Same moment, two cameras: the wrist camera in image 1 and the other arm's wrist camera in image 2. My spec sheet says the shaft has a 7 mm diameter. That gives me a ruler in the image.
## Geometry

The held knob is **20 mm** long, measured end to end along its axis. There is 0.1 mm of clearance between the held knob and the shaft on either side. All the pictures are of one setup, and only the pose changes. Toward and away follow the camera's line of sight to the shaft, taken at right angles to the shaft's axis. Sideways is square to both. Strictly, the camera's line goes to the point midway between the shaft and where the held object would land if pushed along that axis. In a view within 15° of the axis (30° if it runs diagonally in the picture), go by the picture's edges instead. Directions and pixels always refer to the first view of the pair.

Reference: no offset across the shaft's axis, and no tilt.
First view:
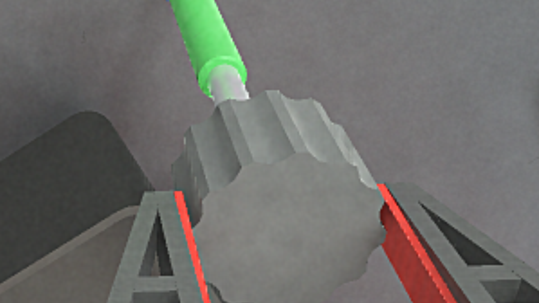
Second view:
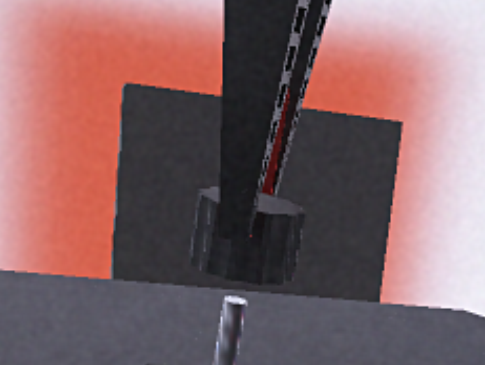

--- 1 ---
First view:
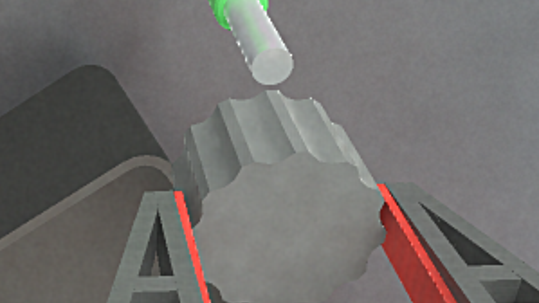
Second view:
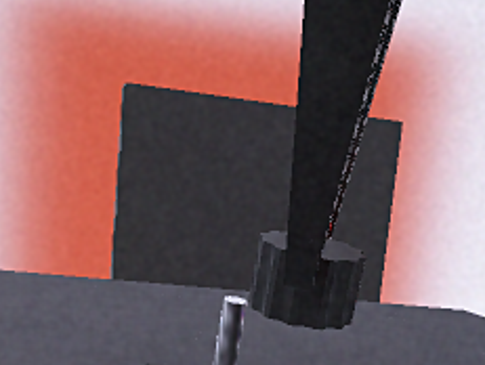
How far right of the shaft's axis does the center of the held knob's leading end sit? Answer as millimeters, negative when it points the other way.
-9.2
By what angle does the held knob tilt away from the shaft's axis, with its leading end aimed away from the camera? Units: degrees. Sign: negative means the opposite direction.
0

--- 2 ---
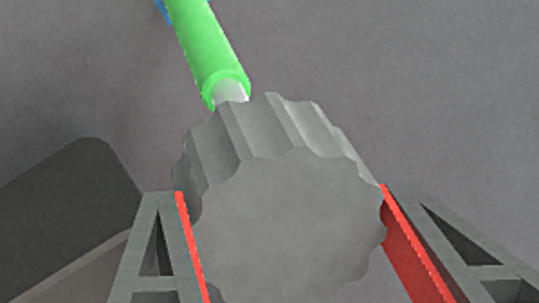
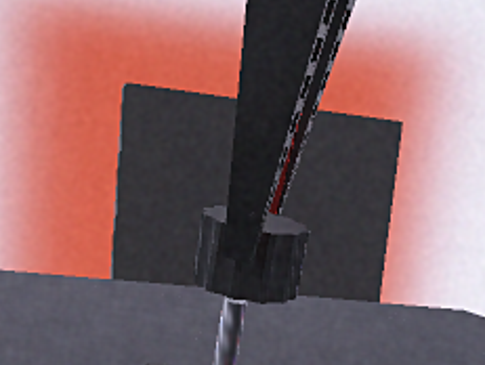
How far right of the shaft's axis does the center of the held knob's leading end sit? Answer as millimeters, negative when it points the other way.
-0.7
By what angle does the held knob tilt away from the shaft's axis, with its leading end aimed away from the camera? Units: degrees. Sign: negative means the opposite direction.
0

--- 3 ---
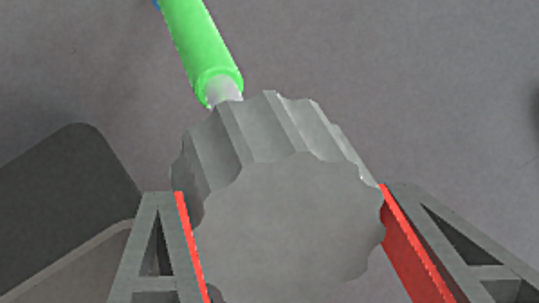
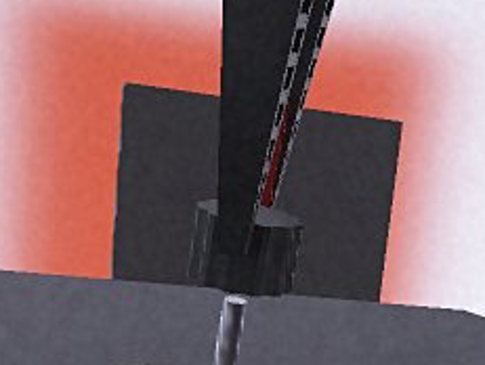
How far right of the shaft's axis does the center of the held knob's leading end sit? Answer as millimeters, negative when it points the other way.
0.0
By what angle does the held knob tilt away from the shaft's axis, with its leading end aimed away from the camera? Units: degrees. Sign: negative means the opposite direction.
0
